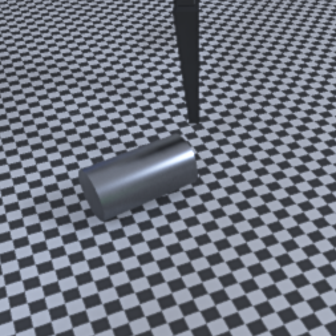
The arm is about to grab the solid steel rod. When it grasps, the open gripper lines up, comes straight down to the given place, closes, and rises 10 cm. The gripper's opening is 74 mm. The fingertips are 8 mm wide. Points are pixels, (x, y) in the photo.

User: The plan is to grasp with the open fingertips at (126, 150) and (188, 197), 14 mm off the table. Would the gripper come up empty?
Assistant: No
